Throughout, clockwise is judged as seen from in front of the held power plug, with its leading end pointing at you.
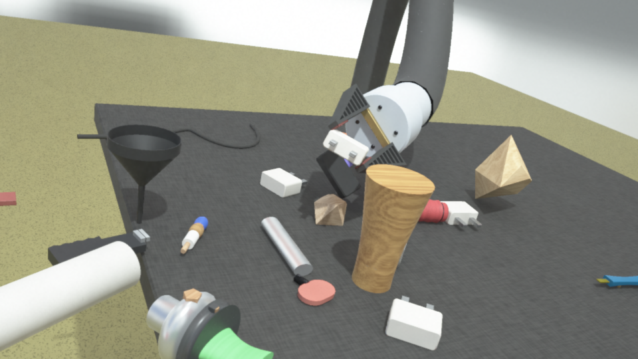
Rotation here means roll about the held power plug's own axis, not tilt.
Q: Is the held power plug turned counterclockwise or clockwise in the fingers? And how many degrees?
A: Counterclockwise, 28°
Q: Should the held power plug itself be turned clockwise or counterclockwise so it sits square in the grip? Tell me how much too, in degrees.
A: Clockwise, 28°
